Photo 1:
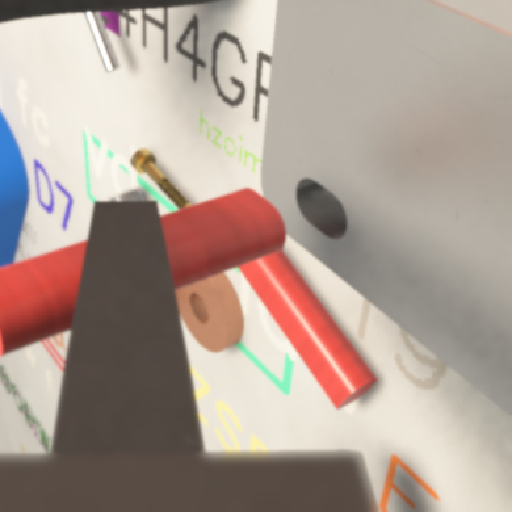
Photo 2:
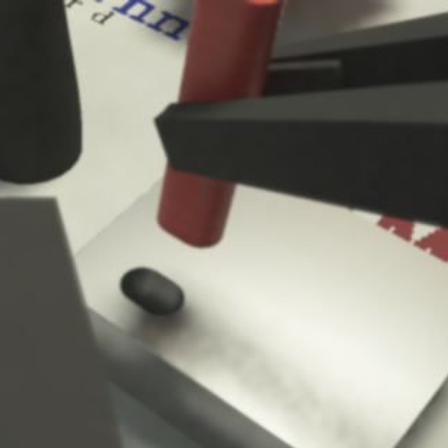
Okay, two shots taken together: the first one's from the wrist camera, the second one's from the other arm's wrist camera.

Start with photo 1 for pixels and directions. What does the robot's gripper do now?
Swing the grasped piece's tail end 2° toward the bottom of the picture, pivoting on its leading end. Shift the grasped piece 2.3 mm toward the bottom of the picture and 6.2 mm away from the viewer. Then push it straight in.
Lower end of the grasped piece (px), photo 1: (260, 219)
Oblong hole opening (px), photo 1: (320, 208)
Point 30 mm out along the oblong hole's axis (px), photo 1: (194, 260)
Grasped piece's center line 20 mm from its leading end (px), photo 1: (167, 252)
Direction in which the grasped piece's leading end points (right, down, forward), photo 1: [0.86, -0.27, 0.44]
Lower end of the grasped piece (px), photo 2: (189, 225)
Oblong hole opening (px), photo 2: (151, 290)
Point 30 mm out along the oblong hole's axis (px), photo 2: (167, 191)
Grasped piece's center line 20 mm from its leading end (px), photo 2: (207, 147)
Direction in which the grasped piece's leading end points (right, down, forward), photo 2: [-0.02, 0.62, 0.78]
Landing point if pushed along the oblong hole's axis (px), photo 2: (179, 280)
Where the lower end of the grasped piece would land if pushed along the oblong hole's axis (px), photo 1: (334, 190)
